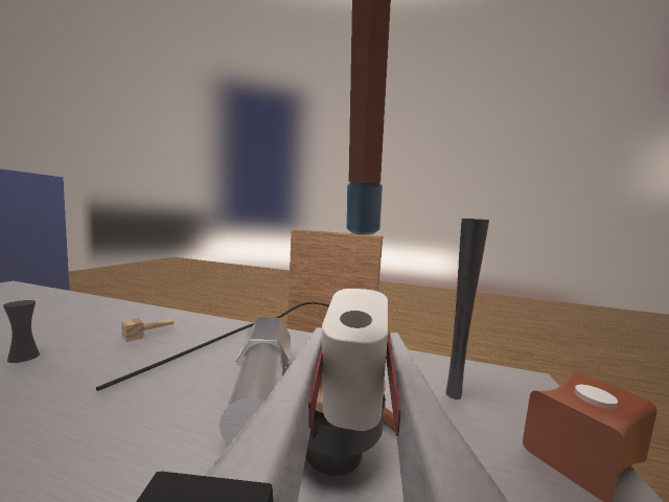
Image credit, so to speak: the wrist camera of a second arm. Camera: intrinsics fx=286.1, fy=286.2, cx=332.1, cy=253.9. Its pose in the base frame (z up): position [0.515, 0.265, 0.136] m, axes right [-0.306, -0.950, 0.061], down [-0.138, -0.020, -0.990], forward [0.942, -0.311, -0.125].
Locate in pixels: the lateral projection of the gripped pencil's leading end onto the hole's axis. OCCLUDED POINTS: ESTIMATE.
(358, 228)
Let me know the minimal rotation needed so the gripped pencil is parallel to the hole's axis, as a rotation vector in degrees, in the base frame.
[0, 0, 0]
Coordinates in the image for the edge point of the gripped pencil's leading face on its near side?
(363, 234)
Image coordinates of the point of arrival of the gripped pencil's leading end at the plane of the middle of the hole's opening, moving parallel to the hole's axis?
(359, 325)
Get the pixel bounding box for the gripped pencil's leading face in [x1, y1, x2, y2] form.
[350, 228, 376, 235]
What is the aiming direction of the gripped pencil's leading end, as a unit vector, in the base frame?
[0.19, -0.12, -0.97]
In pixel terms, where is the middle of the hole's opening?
(355, 318)
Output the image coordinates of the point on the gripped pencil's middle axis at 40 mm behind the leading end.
(369, 53)
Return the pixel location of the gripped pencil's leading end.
(363, 231)
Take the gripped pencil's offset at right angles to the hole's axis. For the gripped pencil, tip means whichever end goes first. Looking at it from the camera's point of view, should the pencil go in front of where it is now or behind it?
behind
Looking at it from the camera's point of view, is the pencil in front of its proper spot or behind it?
front
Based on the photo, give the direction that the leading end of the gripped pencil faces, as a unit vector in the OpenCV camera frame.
[0.00, 0.94, 0.34]
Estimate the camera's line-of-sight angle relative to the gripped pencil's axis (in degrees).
75°
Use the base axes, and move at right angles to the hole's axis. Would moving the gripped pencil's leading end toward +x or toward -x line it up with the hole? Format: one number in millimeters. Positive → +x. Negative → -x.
3.7
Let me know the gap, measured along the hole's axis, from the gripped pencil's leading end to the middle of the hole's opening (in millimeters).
29.0 mm
